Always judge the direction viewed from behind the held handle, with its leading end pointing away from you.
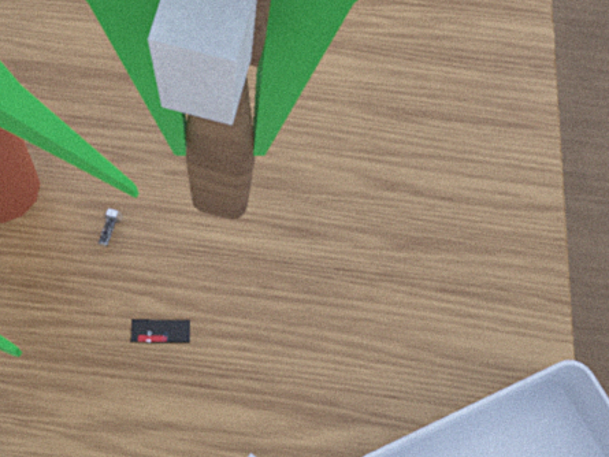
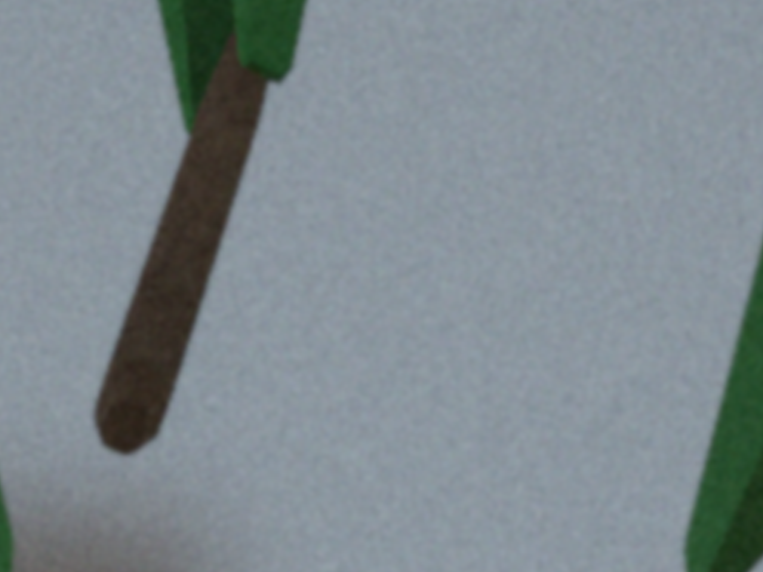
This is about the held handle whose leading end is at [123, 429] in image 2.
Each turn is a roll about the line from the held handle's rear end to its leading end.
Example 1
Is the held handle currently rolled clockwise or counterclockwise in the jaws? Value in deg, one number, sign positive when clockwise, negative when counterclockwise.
15
